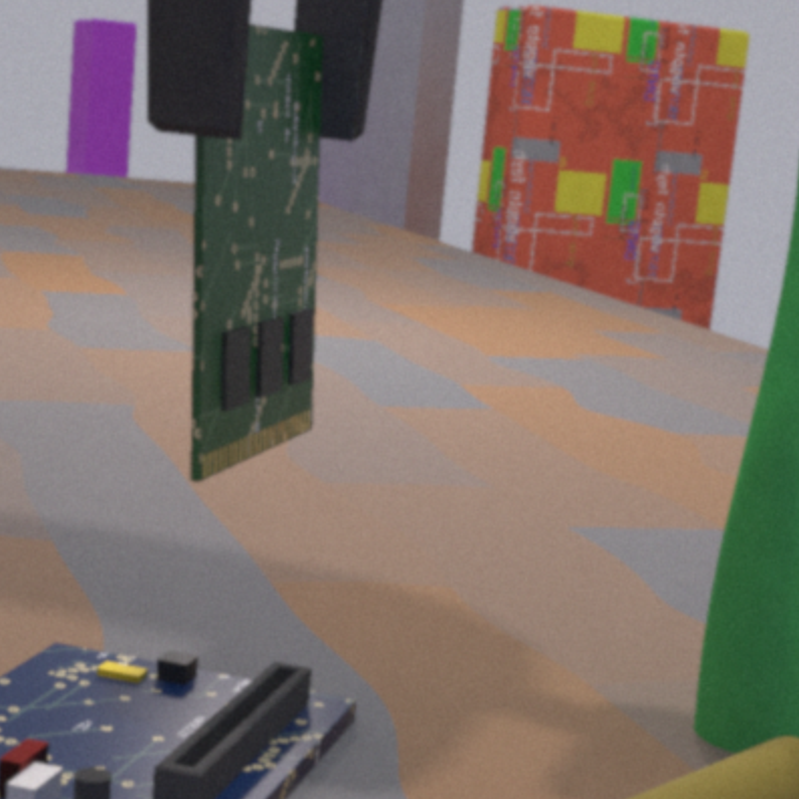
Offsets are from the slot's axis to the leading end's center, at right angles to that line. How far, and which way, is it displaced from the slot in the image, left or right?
1 mm left
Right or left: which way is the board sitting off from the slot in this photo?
left
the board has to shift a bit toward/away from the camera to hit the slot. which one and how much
toward, 8 mm
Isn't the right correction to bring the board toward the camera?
Yes
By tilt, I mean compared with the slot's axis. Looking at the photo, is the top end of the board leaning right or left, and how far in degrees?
Left, 3°
